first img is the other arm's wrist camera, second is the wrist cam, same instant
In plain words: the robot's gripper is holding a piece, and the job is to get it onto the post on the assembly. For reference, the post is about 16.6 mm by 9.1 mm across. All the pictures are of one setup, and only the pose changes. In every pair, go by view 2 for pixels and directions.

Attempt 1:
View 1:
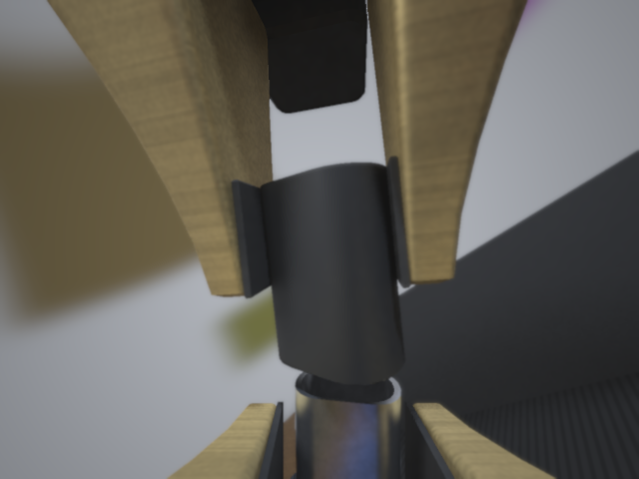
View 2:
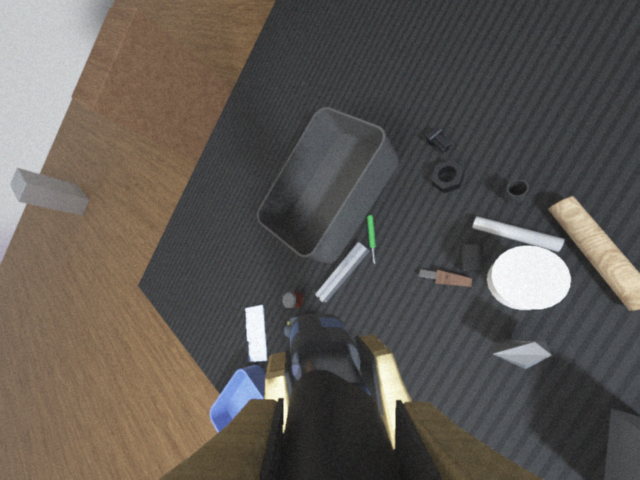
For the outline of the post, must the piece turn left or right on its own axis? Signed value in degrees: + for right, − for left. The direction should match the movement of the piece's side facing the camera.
-29.5
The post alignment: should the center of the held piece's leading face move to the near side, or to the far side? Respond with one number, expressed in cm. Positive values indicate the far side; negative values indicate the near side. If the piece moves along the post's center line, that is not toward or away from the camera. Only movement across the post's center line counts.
+0.1
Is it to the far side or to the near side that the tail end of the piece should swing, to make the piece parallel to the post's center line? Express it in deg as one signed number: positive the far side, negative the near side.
+1.6
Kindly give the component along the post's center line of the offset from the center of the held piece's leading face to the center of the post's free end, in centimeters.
0.4 cm

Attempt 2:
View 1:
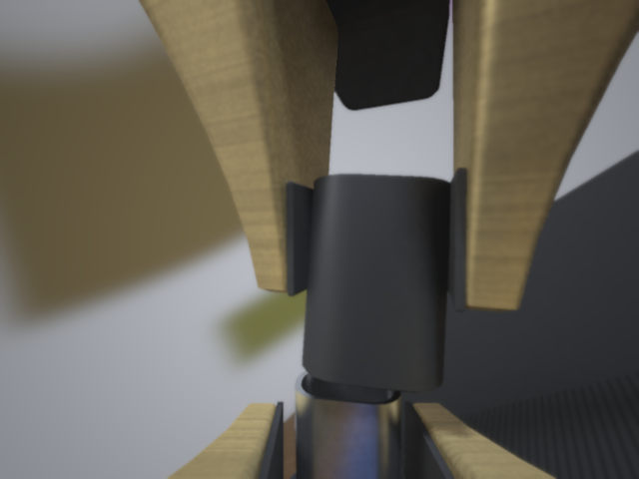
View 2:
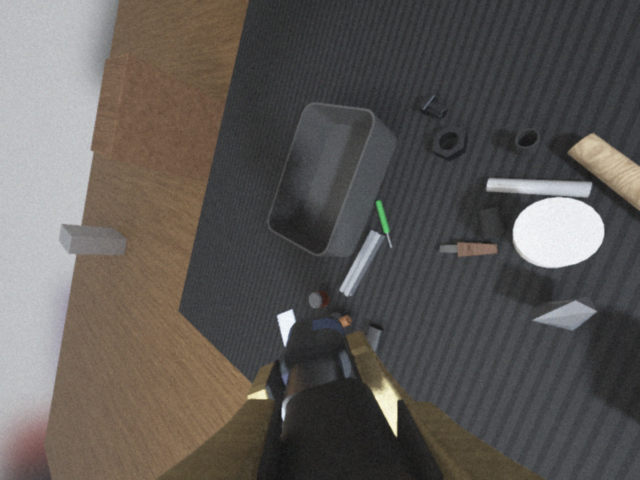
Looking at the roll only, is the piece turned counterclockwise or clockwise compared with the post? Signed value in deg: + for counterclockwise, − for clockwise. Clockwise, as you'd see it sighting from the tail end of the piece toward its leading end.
+4.7
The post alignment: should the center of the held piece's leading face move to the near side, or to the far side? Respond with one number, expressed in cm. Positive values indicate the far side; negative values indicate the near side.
+0.1
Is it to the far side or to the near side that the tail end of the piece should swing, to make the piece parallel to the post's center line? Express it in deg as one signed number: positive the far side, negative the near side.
+5.9
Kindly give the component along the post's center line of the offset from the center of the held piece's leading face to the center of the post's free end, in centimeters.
0.3 cm

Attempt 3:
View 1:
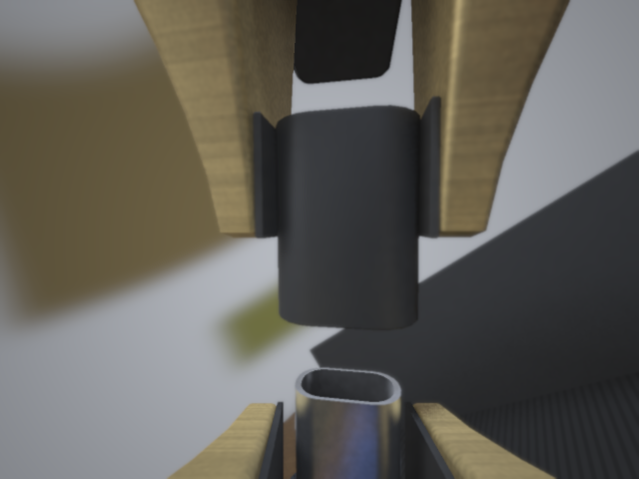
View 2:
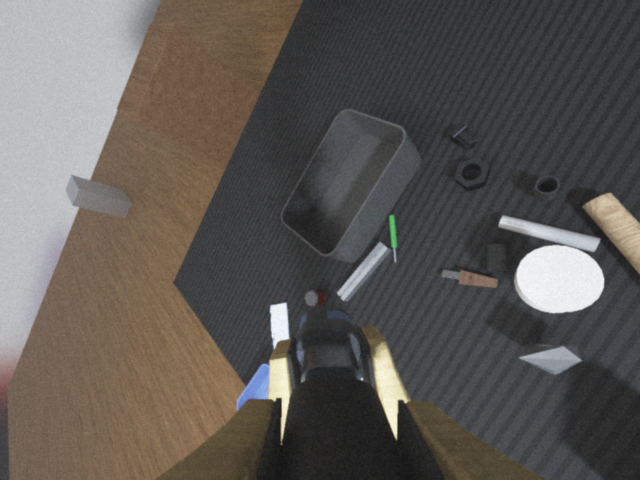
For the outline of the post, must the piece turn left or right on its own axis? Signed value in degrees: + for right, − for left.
0.0
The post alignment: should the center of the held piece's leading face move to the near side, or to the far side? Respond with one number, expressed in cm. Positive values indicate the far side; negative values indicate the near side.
0.0
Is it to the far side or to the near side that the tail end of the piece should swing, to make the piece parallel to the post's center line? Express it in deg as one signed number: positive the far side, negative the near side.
0.0
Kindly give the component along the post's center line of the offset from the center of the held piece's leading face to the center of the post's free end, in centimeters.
1.1 cm

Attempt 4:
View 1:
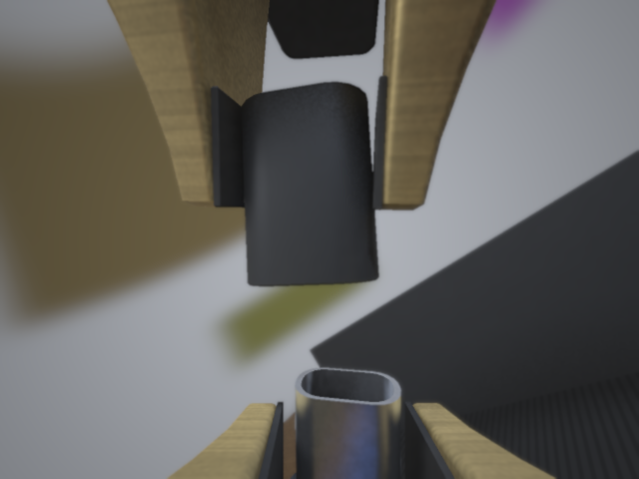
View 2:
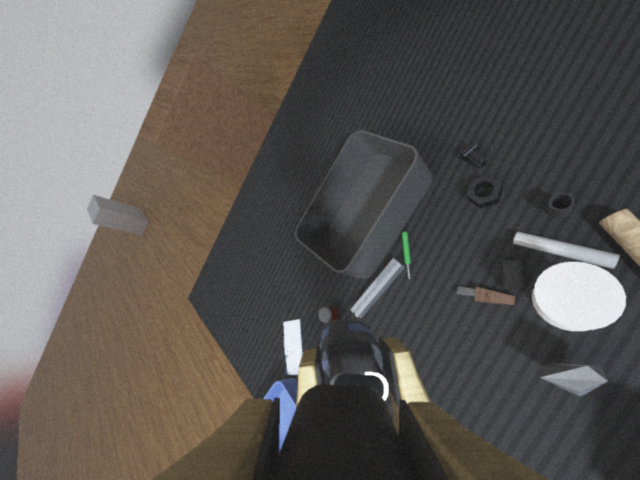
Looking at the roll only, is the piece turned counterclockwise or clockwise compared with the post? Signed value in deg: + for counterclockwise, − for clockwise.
0.0
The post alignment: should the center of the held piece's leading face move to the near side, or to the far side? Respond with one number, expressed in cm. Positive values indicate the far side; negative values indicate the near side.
+0.2
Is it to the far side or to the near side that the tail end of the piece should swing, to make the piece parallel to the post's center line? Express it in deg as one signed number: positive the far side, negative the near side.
+6.2
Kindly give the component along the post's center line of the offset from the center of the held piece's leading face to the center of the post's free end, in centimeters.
1.6 cm

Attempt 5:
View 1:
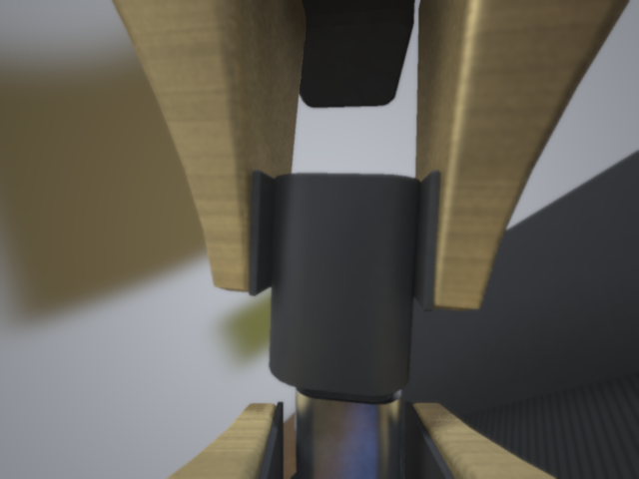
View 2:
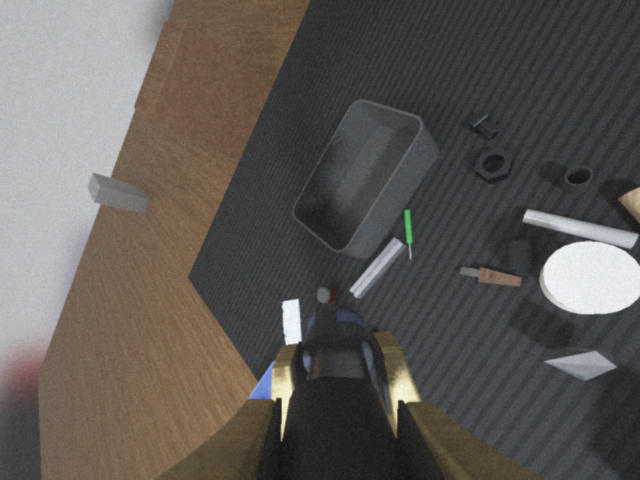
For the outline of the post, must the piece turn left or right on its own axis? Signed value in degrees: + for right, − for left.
+3.1
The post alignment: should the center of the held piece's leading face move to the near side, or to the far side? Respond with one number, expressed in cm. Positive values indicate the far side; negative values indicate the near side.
-0.1
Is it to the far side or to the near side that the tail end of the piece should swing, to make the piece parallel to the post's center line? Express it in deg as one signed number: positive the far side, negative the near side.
+0.3
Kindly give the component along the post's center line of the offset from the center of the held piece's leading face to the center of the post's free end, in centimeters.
0.3 cm

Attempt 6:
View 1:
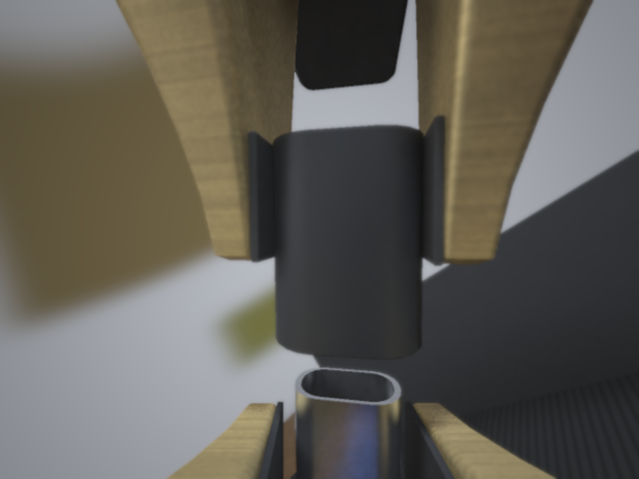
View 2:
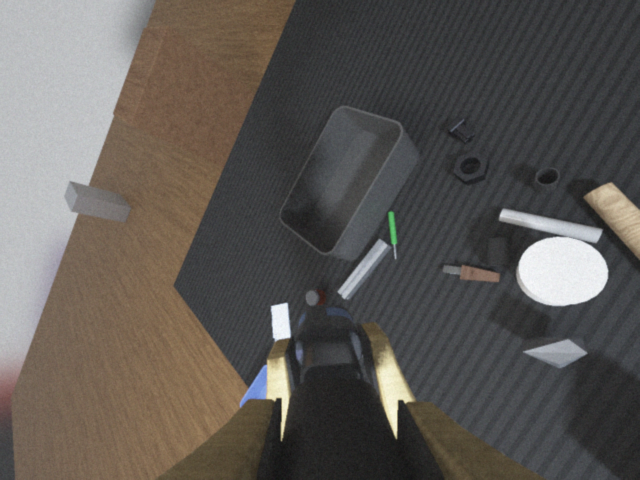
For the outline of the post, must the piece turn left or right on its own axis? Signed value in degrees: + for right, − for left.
+0.5
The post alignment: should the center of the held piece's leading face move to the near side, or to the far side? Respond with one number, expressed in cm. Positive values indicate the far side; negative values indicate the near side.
-0.2
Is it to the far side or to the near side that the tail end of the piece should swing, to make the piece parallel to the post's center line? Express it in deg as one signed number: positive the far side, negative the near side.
0.0
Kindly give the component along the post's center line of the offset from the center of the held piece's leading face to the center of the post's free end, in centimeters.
0.8 cm
